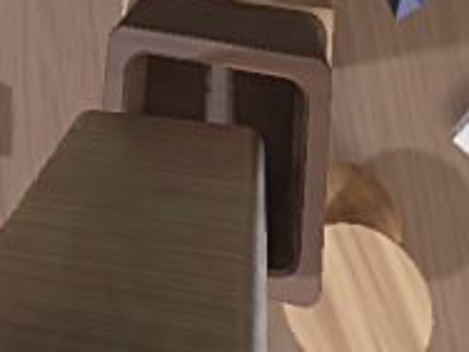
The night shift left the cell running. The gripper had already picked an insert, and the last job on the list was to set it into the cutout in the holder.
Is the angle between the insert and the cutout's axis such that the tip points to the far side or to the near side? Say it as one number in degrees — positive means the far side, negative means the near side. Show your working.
Tip at (166, 220)
30 mm back along its center line: (139, 325)
If it were straight, that would be at (139, 325)
The difference has a component of 0.8 px to the near side
At about 6.96 px/mm, that's 0.8 / 6.96 = 0.1 mm
Its tail end leans asin(0.1 / 30) = 0° that way
Answer: 0

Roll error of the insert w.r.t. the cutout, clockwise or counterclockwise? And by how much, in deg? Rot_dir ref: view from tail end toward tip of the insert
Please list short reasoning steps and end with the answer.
Across its tip, its midline runs from (76, 207) to (261, 234)
Matched to the cutout, that would run from (77, 199) to (261, 242)
So it's rolled about 5° counterclockwise
Answer: 5 degrees counterclockwise

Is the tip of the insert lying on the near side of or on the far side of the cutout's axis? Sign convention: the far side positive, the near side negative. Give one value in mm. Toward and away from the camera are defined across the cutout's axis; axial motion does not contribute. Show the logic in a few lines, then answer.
Tip at (166, 220), cutout at (208, 159)
Gap along the axis ≈ 17.2 mm
Pushed straight in, it lands at (176, 178)
Its miss has a component of 29.1 px to the far side
Scale that way ≈ 4.73 px/mm
Offset = 29.1 / 4.73 = 6.2 mm
Answer: +6.2

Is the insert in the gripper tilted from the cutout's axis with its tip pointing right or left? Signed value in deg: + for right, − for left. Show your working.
Tip at (166, 220)
30 mm back along its center line: (139, 325)
If it were straight, that would be at (139, 325)
The difference has a component of 0.0 px left
At about 6.77 px/mm, that's 0.0 / 6.77 = 0.0 mm
Its tail end leans asin(0.0 / 30) = 0° that way
Answer: 0
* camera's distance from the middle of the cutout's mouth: 17.4 cm
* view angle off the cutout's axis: 24 degrees
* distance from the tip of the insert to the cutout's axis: 8.5 mm
